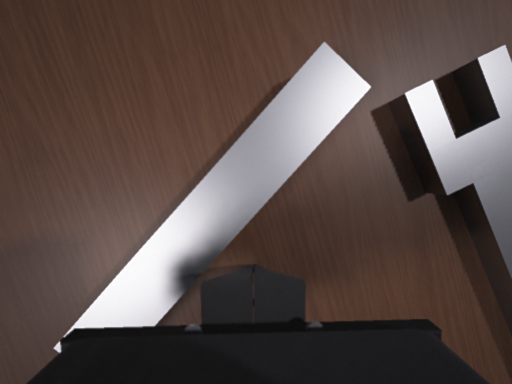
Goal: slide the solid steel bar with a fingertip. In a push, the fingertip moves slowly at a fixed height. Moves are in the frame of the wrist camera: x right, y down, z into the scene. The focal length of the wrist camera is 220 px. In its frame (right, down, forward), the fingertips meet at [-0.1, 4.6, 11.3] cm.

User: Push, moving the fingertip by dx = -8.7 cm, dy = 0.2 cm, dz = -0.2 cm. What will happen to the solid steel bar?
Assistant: It slides, and turns clockwise by about 25° (seen from above).

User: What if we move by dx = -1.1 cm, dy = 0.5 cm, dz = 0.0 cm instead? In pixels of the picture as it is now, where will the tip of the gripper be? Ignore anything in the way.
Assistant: [231, 290]

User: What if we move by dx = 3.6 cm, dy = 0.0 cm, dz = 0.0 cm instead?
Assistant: [323, 281]
